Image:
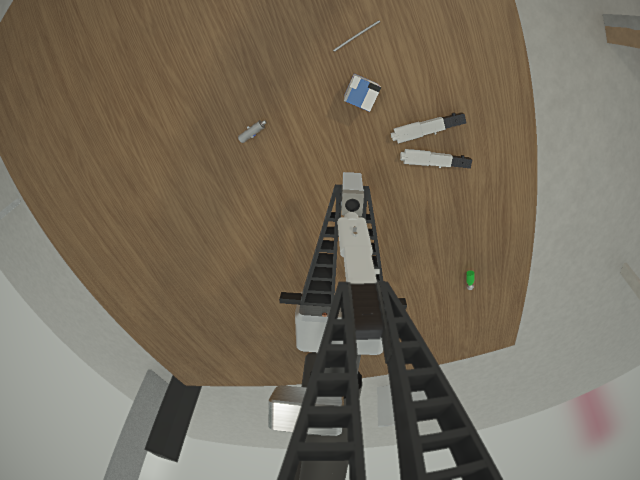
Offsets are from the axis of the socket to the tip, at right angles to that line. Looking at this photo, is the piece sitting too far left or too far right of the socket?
It's sitting too far left.

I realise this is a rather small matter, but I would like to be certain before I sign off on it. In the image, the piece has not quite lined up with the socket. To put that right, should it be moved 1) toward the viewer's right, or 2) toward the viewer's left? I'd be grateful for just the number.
1

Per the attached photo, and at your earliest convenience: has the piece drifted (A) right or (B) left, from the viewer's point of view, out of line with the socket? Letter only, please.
B

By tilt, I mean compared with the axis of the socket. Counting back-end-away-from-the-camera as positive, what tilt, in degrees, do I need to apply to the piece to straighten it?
-2 degrees

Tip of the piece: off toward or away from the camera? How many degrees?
Toward, 2°

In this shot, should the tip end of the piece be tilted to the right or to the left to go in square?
It should be tilted to the right.

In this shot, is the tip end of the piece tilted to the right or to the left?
It's tilted to the left.

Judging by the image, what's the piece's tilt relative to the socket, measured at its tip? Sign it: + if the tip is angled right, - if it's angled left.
-4°

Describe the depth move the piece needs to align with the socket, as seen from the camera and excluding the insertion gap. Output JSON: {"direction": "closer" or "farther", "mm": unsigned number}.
{"direction": "closer", "mm": 4.3}
